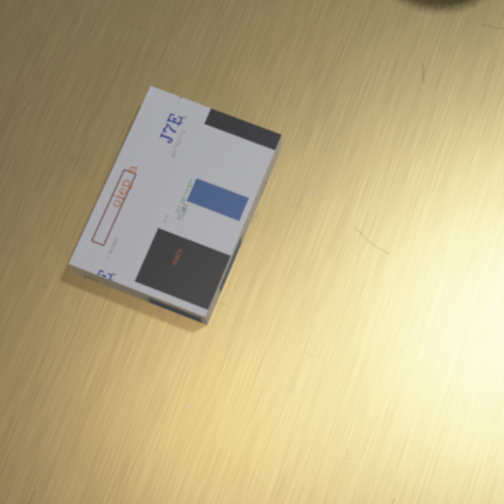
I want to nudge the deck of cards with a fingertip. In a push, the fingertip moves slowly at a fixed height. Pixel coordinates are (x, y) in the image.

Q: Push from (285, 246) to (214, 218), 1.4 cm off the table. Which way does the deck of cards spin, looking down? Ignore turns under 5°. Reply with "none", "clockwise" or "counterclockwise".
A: none
